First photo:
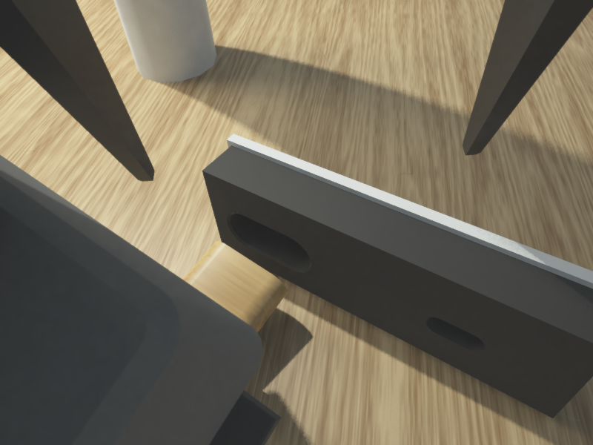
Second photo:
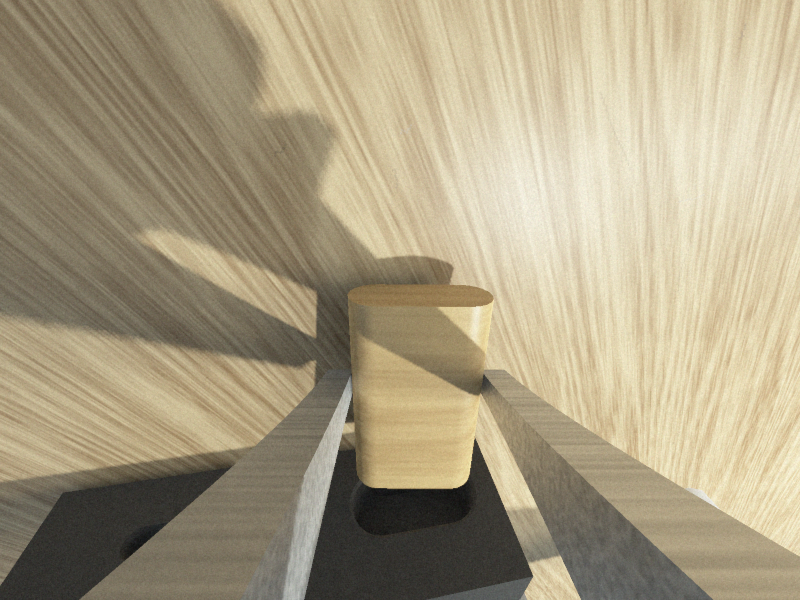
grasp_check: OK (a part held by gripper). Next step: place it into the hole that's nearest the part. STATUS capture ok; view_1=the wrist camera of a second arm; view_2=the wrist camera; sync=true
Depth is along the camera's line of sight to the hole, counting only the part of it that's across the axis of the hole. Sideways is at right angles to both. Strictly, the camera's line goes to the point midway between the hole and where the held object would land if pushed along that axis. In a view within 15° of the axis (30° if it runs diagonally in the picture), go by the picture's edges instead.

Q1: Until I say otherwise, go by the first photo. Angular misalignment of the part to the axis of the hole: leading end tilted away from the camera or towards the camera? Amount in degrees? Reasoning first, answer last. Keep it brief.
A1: If it were straight, the part would be seen about 65° from end-on
It's seen about 74° from end-on
Its back end leans 74 - 65 = 9° away from the camera, so its leading end points towards the camera
Answer: towards, 9 degrees

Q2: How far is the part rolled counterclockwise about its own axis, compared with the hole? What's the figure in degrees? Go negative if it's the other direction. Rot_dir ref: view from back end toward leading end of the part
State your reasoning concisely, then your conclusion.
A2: Across its leading end, its midline runs from (216, 244) to (287, 290)
Matched to the hole, that would run from (217, 248) to (286, 287)
So it's rolled about 9° clockwise
Answer: -9

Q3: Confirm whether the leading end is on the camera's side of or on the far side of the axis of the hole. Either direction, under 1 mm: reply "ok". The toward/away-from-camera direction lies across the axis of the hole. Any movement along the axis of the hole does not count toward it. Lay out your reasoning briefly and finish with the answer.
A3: The first photo: leading end at (250, 266), hole at (267, 242)
The second photo: leading end at (412, 467), hole at (413, 495)
Let g be the gap along the axis, d the offset away from the first photo's camera, and s the offset to the right in the first photo
s ≈ 1.5 mm
In the first photo it looks 11.7 mm out along the axis: 0.88 g + 0.48 d = 11.7
In the second photo it looks 7.9 mm out along the axis: 0.45 g + 0.86 d + 0.23 s = 7.9
Solving: g = 11.9 mm, d = 2.6 mm
Answer: far side

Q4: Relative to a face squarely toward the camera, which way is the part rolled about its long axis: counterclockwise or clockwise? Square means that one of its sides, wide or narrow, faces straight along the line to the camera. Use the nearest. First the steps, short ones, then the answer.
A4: Across its leading end, its midline runs from (216, 244) to (287, 290)
Square to the camera, that would run from (215, 238) to (285, 294)
So it's rolled about 20° counterclockwise
Answer: counterclockwise

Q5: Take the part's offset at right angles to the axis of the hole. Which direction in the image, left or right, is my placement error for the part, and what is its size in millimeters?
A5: Right, 1.5 mm

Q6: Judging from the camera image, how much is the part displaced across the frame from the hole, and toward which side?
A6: 1.5 mm toward the right
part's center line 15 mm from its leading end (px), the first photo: (227, 296)
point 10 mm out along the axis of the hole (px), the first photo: (252, 259)
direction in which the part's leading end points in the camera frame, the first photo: [0.57, -0.72, 0.41]
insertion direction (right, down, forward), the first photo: [0.55, -0.63, 0.54]
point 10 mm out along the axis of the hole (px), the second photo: (414, 479)
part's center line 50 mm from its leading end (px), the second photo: (418, 332)
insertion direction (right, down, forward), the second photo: [0.00, 0.85, 0.53]
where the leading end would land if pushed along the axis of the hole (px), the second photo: (411, 487)
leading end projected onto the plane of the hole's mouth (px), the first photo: (268, 247)

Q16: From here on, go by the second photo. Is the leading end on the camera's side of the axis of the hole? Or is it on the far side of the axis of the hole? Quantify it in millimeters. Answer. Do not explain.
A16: far side, 2.8 mm

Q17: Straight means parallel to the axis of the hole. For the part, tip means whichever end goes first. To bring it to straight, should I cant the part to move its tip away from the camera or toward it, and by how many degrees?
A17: Tip away from the camera, 9°
